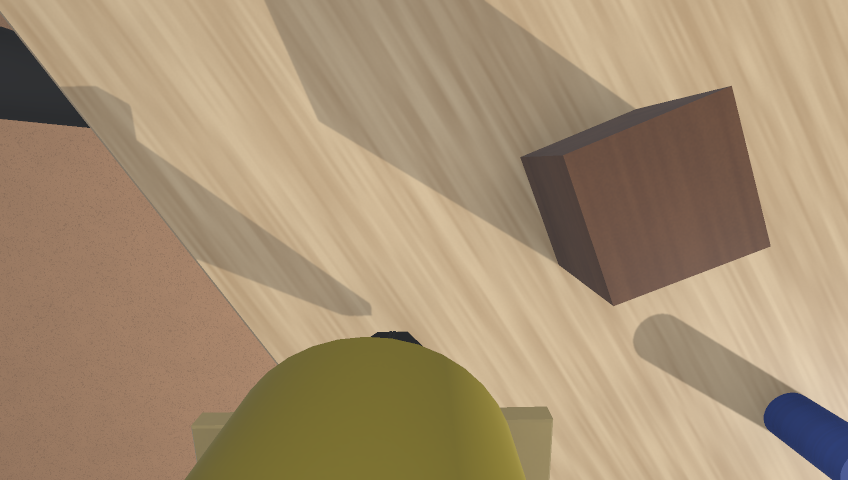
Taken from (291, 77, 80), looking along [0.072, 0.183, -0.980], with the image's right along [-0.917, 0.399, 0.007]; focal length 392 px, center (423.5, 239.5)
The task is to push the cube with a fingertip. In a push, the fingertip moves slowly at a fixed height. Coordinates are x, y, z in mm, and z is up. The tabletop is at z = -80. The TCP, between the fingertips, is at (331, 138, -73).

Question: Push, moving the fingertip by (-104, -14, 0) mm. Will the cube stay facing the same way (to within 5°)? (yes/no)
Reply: no
